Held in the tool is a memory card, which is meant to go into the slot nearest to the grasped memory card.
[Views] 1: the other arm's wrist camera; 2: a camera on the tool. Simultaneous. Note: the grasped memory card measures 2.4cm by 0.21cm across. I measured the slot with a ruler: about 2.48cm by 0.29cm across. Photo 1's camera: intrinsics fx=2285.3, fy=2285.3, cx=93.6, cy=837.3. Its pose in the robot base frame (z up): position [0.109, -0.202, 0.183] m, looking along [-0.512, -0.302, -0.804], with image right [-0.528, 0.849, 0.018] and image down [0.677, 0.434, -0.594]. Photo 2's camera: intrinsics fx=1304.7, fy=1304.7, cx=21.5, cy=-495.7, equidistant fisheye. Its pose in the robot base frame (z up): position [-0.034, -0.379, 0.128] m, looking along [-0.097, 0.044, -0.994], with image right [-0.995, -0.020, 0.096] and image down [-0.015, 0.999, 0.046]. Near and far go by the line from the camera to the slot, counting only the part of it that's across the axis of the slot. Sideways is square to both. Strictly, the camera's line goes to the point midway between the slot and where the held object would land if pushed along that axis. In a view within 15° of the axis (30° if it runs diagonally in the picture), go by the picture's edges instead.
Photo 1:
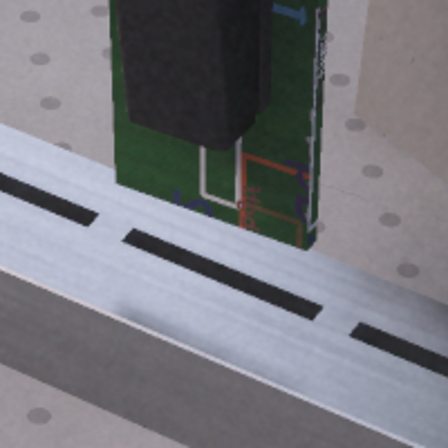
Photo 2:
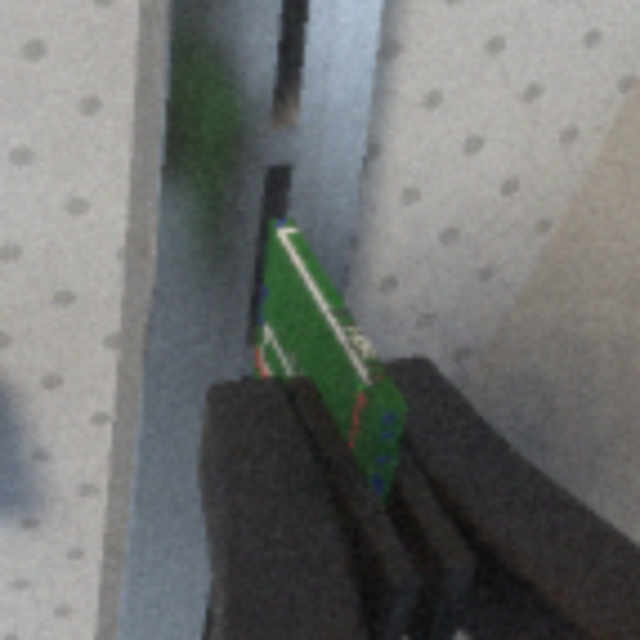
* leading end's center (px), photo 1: (214, 213)
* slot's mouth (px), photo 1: (221, 273)
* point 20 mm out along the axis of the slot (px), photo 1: (233, 122)
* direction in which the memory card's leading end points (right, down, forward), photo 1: [0.04, 0.62, 0.78]
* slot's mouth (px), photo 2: (268, 259)
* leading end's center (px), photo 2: (268, 316)
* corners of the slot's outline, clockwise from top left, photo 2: (266, 165), (293, 163), (270, 344), (245, 347)
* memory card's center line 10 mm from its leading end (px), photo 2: (297, 371)
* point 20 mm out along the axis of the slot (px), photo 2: (323, 372)
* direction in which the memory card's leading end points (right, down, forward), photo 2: [-0.10, 0.02, 0.99]
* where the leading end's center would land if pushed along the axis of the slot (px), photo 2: (244, 261)
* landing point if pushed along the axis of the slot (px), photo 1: (209, 286)

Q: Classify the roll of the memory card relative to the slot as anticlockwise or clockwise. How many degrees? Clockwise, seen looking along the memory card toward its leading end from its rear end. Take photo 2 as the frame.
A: 1° clockwise

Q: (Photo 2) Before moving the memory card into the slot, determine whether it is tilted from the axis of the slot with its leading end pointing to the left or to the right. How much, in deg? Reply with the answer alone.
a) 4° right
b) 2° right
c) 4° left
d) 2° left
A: d

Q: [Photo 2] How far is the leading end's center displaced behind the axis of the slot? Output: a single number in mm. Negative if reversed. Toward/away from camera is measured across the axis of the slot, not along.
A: -1.1

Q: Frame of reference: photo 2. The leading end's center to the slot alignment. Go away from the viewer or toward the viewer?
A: away

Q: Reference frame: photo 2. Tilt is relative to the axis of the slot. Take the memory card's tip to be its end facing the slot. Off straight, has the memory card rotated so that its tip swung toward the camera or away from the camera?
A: Away from the camera

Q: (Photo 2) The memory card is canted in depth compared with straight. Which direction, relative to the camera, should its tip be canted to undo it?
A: Toward the camera

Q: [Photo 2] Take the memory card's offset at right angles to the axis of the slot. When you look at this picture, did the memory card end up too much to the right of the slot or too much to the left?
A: left

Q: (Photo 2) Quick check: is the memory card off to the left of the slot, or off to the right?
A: It's off to the left.

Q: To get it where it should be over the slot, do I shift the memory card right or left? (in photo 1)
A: right

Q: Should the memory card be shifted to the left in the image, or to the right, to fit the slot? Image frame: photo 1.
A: It should be shifted to the right.
